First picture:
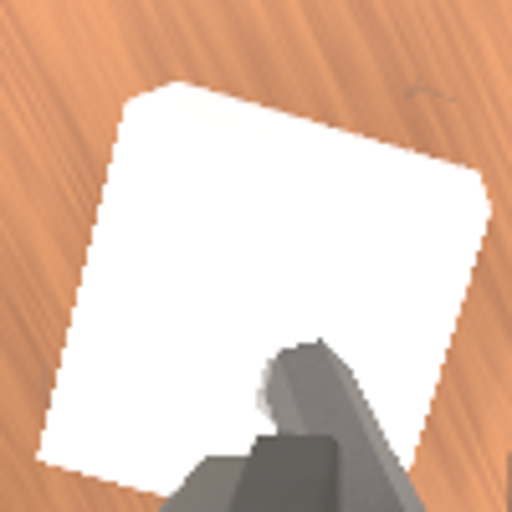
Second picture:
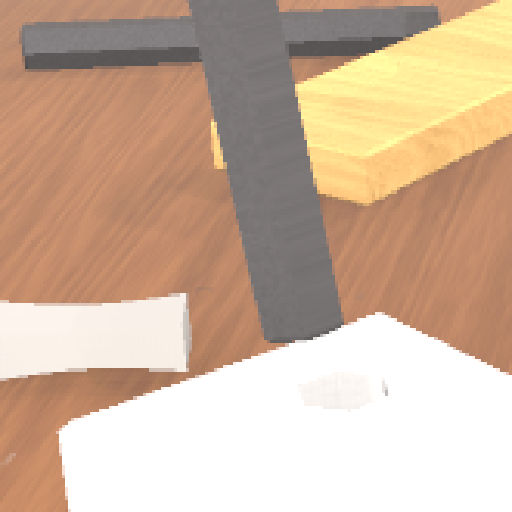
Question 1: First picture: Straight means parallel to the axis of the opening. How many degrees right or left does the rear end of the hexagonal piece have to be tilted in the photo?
10.6° left.
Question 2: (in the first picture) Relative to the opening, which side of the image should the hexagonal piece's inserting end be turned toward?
Right
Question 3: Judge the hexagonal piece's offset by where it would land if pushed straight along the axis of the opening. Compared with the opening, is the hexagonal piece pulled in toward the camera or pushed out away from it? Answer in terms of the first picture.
Pulled in
